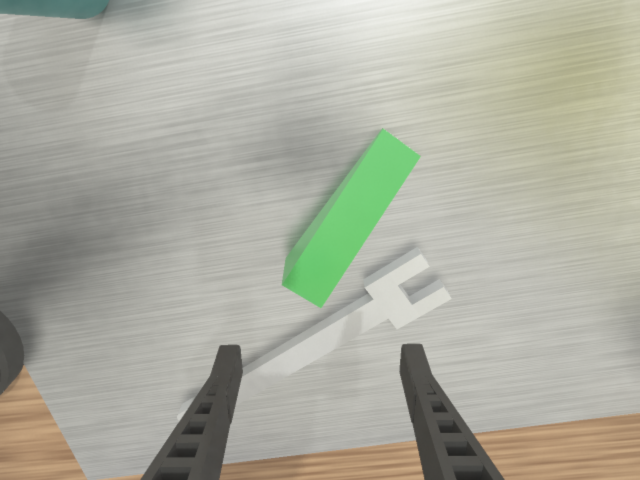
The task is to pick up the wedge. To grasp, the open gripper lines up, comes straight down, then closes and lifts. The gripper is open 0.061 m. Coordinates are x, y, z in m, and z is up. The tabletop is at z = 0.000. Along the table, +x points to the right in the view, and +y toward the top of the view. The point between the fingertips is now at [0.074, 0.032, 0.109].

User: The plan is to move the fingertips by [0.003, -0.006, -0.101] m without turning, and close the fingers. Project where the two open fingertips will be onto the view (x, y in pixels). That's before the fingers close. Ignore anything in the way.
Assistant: [274, 256] and [376, 255]

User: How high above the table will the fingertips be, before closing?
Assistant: 0.008 m

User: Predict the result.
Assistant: It's held firmly, and lifts cleanly.
